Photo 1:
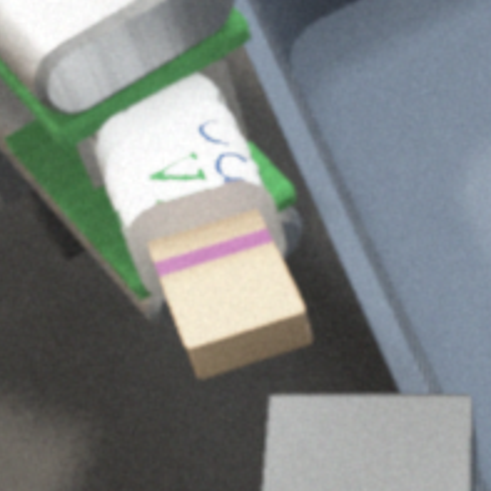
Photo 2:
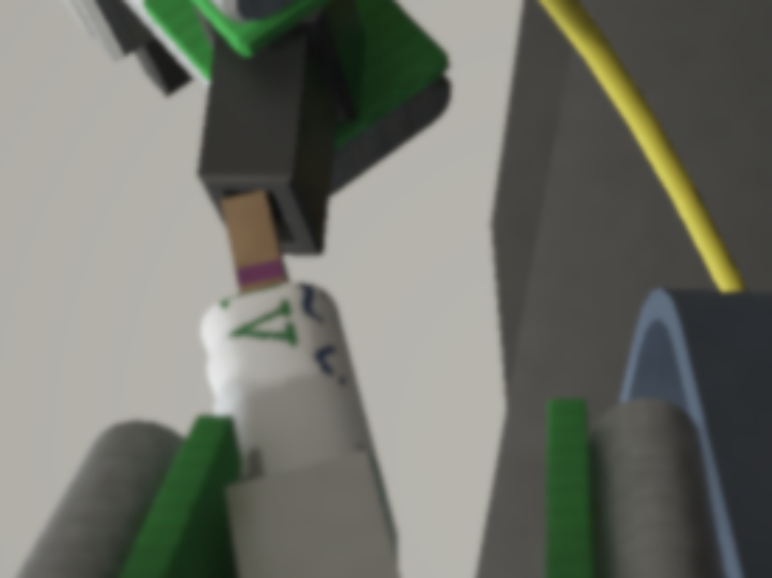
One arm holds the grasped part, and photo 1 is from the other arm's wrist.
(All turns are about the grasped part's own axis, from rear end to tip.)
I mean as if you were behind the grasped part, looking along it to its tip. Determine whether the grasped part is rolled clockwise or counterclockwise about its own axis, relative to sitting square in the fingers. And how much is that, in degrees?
Counterclockwise, 2 degrees
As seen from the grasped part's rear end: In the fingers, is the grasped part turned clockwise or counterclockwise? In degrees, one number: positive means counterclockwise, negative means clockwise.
2
